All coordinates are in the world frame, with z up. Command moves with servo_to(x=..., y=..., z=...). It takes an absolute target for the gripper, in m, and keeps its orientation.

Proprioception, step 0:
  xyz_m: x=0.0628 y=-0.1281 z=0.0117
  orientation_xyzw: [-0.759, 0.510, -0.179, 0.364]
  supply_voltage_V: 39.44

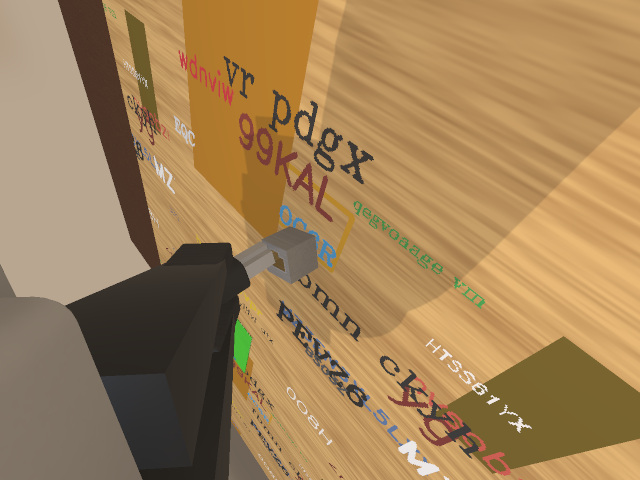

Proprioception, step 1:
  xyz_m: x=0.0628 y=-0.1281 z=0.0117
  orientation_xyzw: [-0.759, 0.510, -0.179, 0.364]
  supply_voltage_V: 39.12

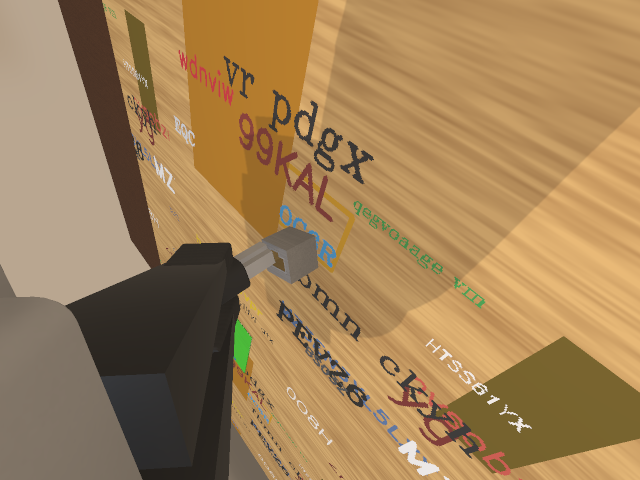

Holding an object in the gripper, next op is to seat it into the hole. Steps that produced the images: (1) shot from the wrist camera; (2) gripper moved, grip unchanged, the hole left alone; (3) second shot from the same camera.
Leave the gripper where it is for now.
servo_to(x=0.0628, y=-0.1281, z=0.0117)
